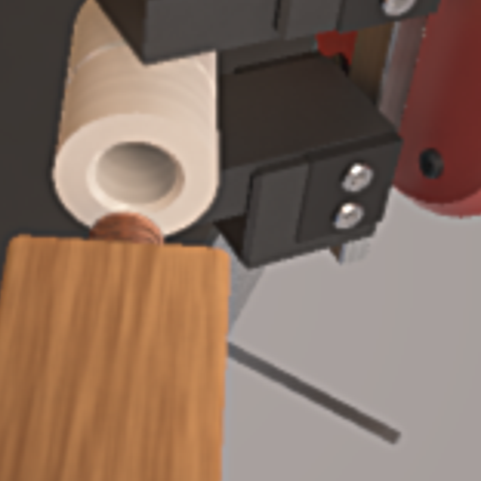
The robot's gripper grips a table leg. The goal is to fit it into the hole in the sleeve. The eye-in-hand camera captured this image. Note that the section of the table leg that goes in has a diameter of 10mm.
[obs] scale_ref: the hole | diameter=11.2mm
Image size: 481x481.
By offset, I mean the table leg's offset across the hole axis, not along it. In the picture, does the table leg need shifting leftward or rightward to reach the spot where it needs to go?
It needs shifting rightward.

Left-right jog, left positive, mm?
-1 mm

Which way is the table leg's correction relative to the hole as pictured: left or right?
Right

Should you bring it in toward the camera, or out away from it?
In toward the camera
